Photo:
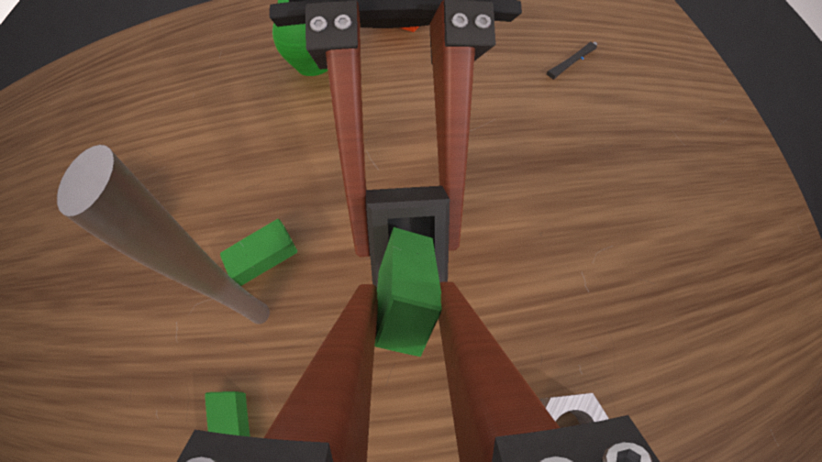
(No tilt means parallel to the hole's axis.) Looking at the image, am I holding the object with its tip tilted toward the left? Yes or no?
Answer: No

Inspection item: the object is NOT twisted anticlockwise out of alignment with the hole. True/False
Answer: True

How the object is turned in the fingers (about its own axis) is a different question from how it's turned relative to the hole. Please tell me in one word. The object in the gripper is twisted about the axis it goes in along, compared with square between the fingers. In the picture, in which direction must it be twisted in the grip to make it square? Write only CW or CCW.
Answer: CCW

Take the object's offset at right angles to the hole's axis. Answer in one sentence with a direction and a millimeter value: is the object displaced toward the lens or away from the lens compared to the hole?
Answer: It is displaced 2 mm away from the lens.

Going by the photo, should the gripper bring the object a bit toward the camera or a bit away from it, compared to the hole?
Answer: A bit toward the camera, 2 mm.

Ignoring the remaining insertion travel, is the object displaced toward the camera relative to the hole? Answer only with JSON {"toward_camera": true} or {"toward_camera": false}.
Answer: {"toward_camera": false}

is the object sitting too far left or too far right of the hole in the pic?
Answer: too far left

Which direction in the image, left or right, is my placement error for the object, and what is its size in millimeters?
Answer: Left, 3 mm
